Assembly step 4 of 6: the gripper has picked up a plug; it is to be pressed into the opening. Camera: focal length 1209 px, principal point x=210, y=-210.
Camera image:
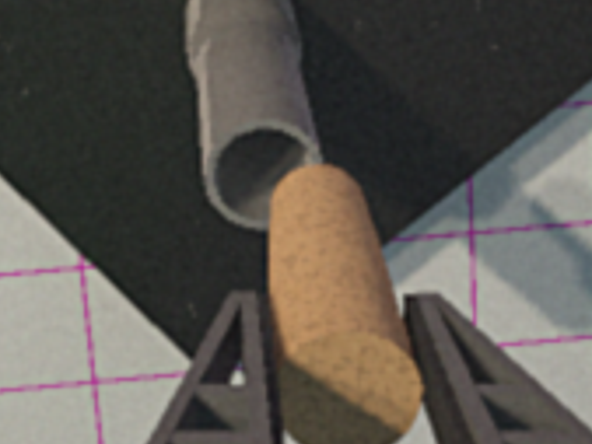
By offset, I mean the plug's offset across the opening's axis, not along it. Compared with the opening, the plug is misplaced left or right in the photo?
Right
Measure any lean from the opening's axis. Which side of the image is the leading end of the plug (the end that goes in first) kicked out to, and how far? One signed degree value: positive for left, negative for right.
-2°
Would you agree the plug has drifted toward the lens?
Yes
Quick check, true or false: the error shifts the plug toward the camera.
True
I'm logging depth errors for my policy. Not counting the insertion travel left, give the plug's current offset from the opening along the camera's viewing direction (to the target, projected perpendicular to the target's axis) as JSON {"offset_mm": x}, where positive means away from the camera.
{"offset_mm": -4.2}
